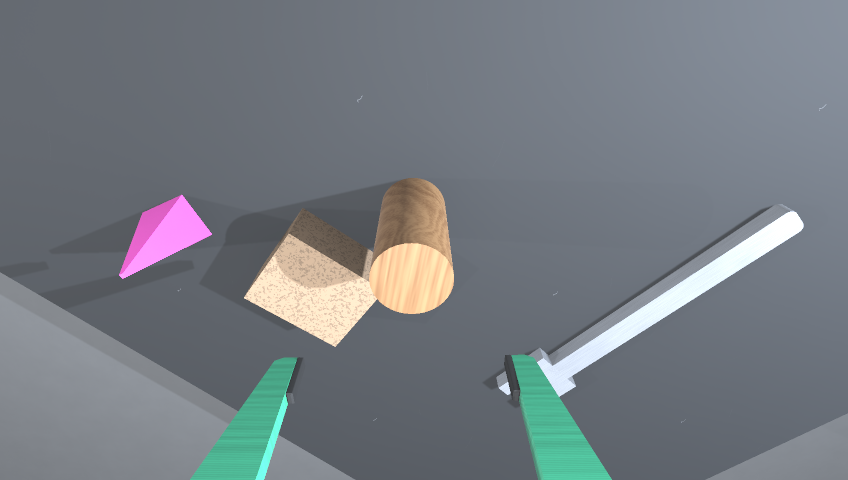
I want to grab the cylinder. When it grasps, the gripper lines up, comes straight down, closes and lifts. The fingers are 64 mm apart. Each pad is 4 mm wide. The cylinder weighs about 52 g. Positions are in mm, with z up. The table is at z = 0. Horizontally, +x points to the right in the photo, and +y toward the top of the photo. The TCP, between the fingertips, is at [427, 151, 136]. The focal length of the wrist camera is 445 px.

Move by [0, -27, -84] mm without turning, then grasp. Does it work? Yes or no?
No
